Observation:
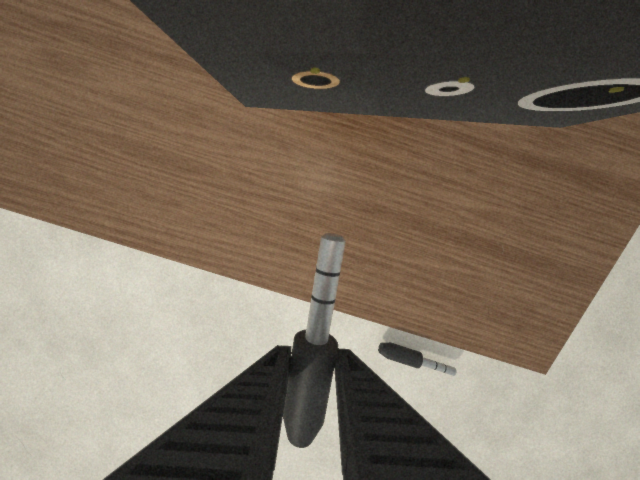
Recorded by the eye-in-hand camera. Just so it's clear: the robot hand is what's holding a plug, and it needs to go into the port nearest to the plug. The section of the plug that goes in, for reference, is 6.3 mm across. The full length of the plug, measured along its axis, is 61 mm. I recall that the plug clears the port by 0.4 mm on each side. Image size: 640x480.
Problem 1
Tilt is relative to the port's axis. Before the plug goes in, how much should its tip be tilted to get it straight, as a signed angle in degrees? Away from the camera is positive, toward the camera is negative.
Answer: -2°
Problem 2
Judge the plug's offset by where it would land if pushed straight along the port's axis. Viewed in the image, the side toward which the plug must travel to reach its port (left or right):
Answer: Left
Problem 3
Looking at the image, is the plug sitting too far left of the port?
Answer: No
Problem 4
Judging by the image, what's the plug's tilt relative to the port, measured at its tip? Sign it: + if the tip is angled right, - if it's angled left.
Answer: 4°
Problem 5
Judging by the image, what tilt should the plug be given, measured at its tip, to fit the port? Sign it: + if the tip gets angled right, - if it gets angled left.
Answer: -4°
